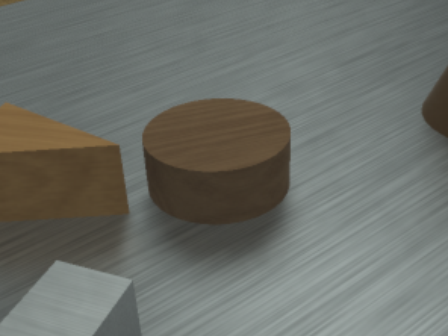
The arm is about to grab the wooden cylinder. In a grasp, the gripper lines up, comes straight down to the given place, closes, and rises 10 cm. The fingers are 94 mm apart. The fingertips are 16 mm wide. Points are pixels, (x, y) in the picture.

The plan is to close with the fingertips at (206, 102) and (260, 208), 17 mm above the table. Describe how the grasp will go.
It's held firmly, and lifts cleanly.
